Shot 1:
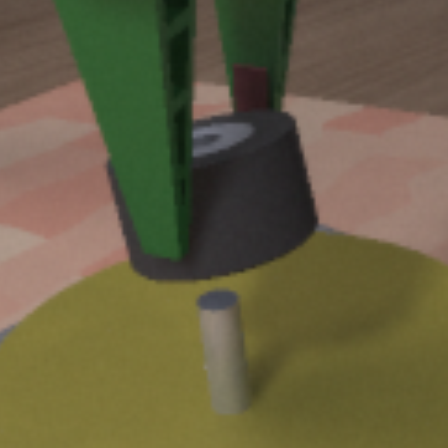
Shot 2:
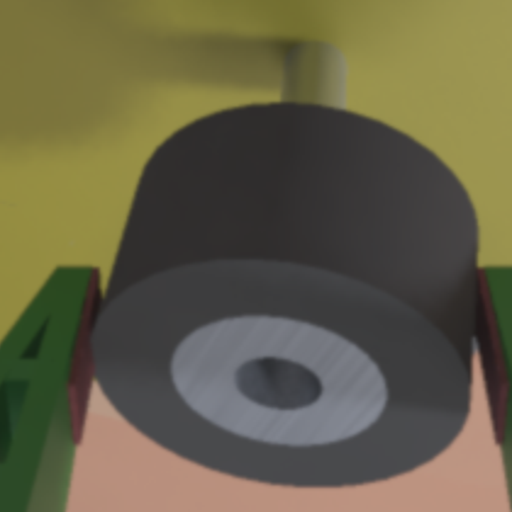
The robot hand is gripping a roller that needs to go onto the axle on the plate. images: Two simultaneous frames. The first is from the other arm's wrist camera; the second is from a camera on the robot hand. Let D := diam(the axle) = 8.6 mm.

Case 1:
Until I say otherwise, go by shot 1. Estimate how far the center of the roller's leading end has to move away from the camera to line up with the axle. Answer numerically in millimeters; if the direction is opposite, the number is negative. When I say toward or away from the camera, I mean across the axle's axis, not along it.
2

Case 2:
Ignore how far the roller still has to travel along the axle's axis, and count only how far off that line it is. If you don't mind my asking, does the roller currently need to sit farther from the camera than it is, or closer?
farther

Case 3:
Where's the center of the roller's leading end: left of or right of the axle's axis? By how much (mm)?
3 mm right

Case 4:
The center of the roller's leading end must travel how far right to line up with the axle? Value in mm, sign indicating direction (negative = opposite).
-3

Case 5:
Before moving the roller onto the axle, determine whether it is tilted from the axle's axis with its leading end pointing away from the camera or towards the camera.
Towards

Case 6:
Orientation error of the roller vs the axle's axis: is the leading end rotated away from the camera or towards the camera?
Towards
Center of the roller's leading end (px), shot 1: (225, 244)
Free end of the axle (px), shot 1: (217, 300)
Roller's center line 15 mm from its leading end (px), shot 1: (207, 173)
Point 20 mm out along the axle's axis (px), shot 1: (205, 210)
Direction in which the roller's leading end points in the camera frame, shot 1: [0.24, 0.95, 0.20]
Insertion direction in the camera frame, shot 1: [0.13, 0.93, 0.35]
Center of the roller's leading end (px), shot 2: (305, 221)
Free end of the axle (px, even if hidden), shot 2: (308, 176)
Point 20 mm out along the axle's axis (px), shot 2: (301, 288)
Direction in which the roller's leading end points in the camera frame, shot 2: [0.14, -0.66, 0.73]
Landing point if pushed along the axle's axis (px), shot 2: (310, 152)
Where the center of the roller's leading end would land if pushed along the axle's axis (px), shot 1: (233, 302)

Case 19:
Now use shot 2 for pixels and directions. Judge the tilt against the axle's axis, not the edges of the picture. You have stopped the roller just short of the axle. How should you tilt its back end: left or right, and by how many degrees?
Right, 5°

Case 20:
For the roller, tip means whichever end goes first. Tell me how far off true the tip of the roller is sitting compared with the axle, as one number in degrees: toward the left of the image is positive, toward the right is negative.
-5°
